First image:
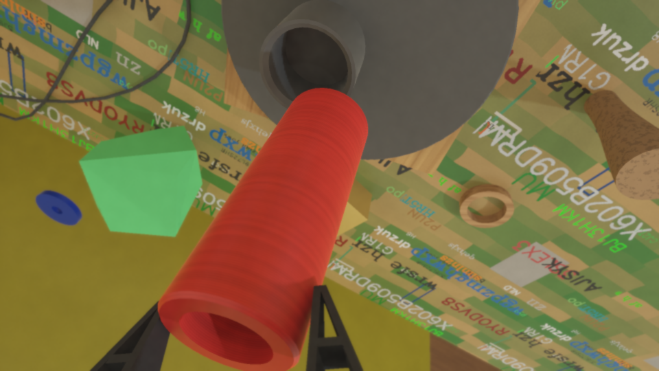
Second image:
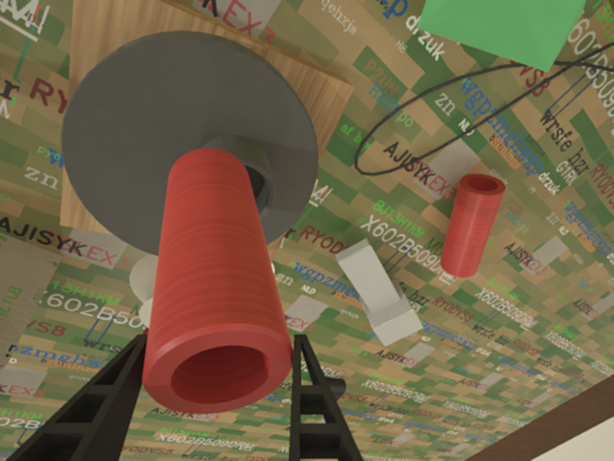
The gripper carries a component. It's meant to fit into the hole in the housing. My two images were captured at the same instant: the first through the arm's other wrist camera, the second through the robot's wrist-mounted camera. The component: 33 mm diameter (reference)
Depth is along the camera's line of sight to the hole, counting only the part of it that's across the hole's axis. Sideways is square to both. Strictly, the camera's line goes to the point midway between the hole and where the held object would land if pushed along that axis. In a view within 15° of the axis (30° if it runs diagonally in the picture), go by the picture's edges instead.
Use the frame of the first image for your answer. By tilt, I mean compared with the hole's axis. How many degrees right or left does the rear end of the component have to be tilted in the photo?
2° right.
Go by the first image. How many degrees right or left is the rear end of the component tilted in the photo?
2° left.
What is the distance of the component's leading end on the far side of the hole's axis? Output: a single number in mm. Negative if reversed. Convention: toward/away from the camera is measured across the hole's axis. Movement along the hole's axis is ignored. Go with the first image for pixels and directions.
8.4
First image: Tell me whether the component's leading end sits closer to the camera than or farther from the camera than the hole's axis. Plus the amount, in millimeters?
Farther, 8.4 mm
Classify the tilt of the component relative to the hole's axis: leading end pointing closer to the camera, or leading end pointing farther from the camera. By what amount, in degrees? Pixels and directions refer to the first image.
Closer, 2°
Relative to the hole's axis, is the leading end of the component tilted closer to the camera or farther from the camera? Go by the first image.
Closer
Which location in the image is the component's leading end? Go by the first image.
(326, 126)
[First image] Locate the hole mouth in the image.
(306, 71)
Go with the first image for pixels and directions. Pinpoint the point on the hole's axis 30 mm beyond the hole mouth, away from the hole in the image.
(284, 106)
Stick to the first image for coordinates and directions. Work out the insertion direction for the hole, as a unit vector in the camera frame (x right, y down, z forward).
[0.21, -0.63, 0.75]
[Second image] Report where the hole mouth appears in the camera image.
(235, 197)
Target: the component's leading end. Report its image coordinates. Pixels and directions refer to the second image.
(210, 185)
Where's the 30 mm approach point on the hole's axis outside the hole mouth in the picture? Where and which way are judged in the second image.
(239, 234)
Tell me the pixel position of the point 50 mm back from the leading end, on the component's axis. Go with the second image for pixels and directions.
(215, 262)
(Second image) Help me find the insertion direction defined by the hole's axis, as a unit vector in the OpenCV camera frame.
[-0.21, -0.59, 0.78]
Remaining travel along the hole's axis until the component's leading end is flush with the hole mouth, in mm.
15.6 mm
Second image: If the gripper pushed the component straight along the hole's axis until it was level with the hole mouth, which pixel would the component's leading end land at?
(210, 168)
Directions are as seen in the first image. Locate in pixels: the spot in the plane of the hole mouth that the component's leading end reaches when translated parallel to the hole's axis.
(334, 108)
